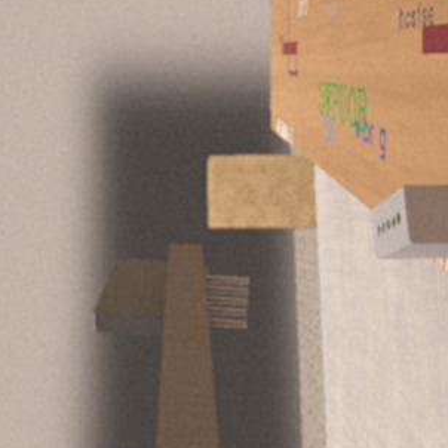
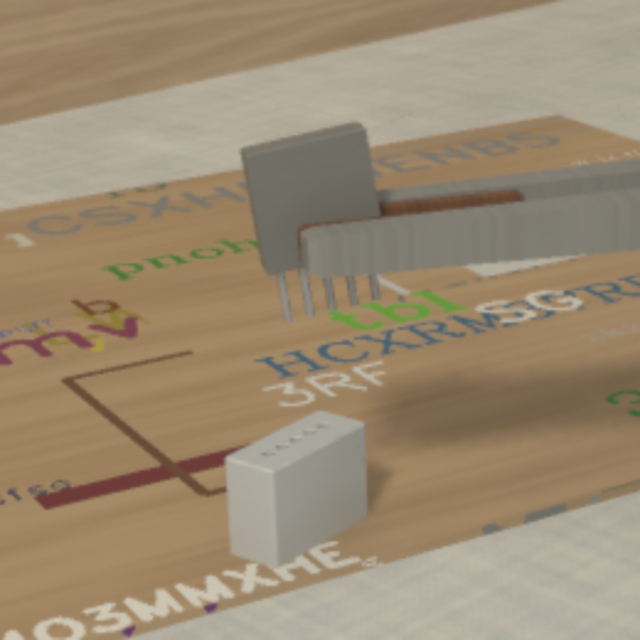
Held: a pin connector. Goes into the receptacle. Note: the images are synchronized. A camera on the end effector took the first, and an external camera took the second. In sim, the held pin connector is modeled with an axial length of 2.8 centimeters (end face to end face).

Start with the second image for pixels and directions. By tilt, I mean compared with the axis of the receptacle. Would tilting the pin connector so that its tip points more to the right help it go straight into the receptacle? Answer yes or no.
no

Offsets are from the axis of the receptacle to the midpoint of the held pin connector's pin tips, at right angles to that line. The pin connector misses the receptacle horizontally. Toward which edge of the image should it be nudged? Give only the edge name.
left

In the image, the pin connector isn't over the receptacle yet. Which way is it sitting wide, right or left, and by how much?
Right, 7 mm

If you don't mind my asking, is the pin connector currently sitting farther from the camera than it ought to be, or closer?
closer

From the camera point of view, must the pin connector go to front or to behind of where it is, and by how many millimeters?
To behind, 13 mm

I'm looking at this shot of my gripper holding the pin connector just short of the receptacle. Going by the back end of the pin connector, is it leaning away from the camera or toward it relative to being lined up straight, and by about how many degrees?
Toward the camera, 3°

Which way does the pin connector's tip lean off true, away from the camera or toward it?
Away

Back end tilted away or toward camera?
toward

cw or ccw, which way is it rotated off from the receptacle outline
cw
